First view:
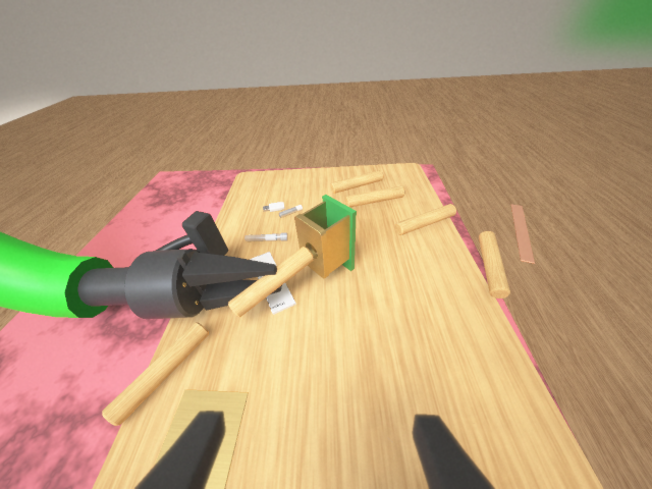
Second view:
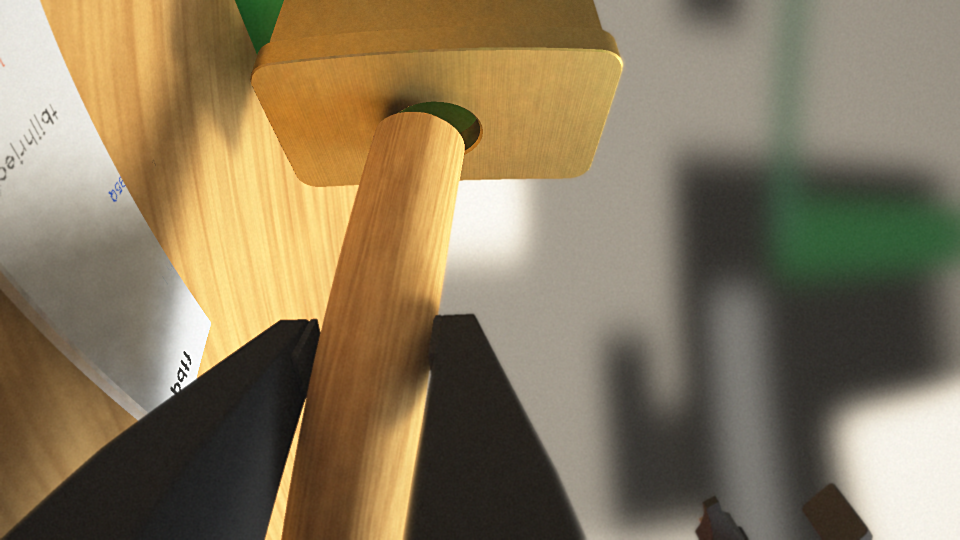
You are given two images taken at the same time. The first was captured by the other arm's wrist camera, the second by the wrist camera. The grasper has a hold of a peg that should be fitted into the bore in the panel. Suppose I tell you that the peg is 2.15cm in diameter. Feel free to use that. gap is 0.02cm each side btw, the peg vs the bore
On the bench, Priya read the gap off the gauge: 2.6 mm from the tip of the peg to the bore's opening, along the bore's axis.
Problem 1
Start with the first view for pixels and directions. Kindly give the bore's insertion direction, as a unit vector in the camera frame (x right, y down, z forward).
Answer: [0.73, -0.50, 0.46]

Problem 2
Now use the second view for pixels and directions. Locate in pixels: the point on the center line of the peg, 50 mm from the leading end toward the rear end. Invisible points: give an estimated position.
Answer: [377, 339]

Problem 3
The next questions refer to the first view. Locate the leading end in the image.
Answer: [309, 252]

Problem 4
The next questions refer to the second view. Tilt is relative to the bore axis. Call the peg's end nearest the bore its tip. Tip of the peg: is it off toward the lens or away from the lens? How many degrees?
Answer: Away from the lens, 2.3°

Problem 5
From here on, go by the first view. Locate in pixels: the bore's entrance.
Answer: [311, 250]

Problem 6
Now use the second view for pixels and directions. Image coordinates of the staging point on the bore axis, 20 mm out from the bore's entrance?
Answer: [434, 204]

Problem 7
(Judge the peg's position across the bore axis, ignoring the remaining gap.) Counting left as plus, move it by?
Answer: -3.4 mm

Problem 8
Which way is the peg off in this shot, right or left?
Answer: It's off to the left.

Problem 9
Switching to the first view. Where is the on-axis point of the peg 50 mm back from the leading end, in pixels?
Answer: [276, 277]

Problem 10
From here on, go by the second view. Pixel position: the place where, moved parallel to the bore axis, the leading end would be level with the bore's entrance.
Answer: [420, 128]

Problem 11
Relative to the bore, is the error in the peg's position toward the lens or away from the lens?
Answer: Toward the lens

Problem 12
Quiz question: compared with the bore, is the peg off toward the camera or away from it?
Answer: Toward it

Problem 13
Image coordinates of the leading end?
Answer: [420, 137]

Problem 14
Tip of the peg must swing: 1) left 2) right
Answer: 1

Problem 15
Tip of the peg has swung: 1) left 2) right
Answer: 2

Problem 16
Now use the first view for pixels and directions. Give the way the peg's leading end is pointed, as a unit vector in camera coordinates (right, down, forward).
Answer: [0.75, -0.58, 0.32]

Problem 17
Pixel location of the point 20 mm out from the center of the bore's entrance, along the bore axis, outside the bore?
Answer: [299, 259]

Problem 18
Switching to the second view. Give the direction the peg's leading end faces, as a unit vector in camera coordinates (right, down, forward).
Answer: [0.11, -0.88, 0.46]

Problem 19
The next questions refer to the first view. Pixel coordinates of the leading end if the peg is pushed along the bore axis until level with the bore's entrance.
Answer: [310, 251]

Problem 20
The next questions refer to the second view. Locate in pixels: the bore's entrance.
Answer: [435, 133]

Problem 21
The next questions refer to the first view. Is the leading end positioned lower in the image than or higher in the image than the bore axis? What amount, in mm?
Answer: lower, 0.5 mm

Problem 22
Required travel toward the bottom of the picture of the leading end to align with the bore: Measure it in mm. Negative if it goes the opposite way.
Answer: -0.5
